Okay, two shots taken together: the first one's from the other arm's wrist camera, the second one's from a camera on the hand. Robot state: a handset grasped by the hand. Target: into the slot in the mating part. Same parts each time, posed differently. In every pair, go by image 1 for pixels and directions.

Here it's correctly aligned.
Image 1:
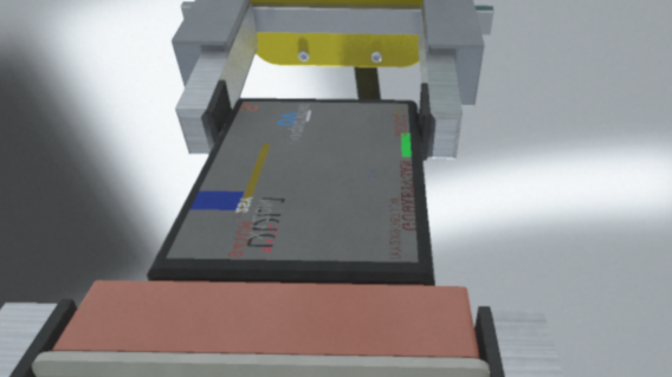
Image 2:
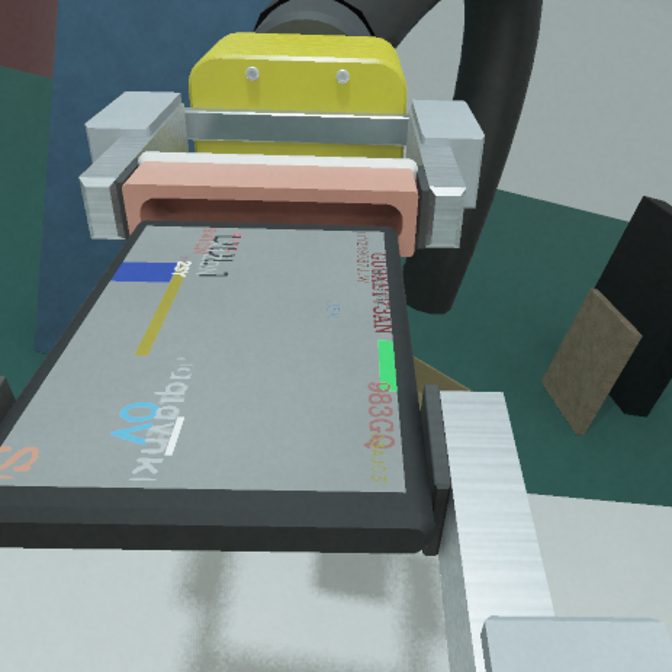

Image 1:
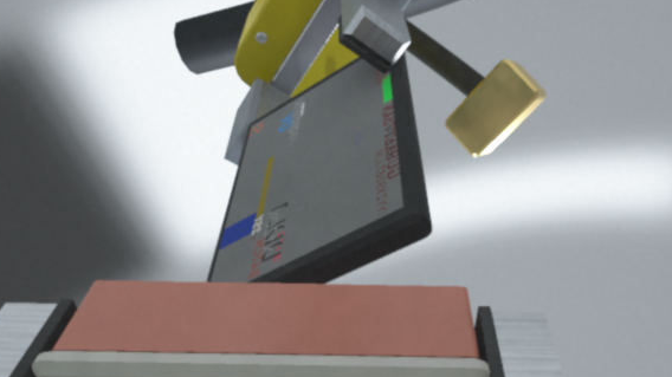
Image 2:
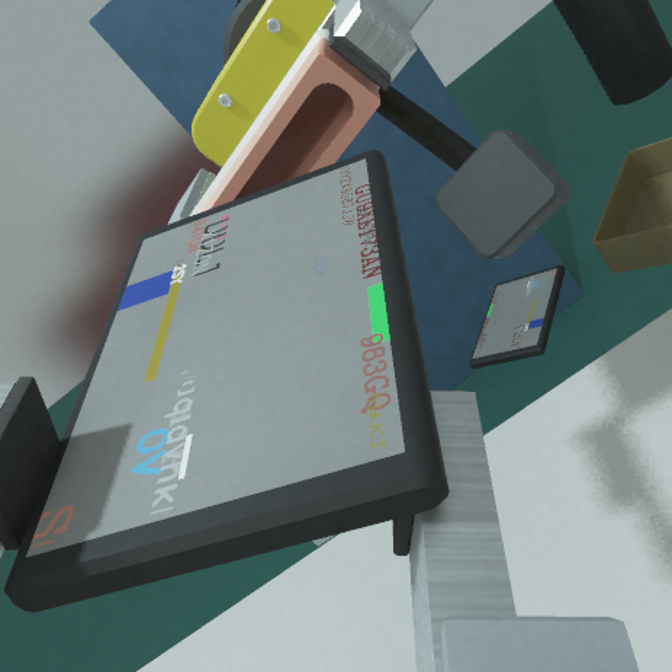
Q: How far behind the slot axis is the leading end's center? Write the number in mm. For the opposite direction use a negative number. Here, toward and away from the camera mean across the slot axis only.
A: +1

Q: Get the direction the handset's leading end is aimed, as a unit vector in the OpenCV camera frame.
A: [0.03, 0.69, -0.72]
